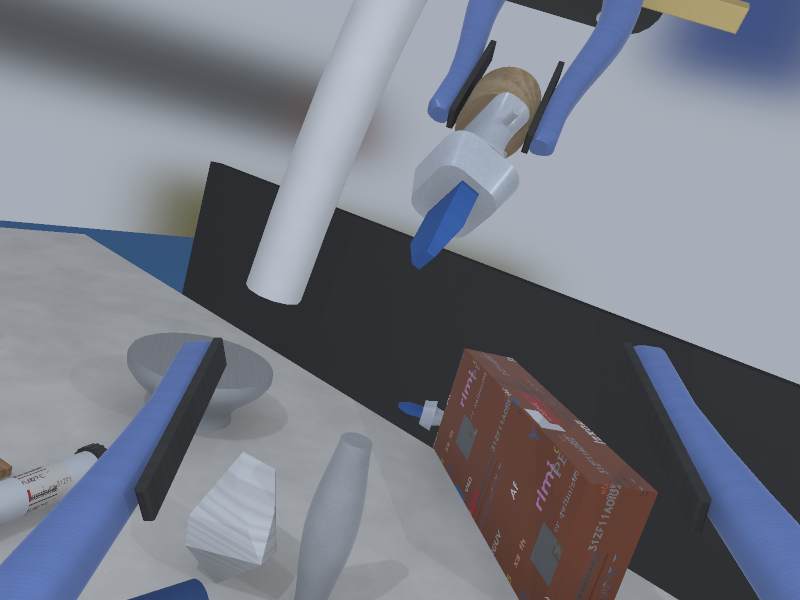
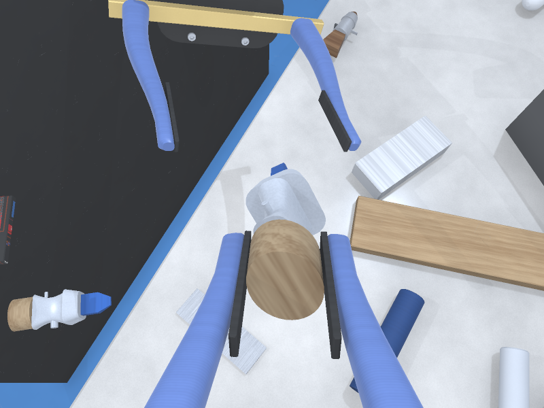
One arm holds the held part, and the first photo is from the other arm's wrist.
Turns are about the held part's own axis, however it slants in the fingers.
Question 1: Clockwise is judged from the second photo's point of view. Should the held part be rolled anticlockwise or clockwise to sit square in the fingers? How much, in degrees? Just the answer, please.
Clockwise, 27°
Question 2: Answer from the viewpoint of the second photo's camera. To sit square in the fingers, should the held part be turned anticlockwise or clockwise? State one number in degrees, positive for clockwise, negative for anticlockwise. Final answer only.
27
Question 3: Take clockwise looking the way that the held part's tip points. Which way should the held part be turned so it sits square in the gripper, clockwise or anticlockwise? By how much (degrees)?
Clockwise, 27°
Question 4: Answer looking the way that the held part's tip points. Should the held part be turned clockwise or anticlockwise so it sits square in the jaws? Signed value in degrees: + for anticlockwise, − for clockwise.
-27
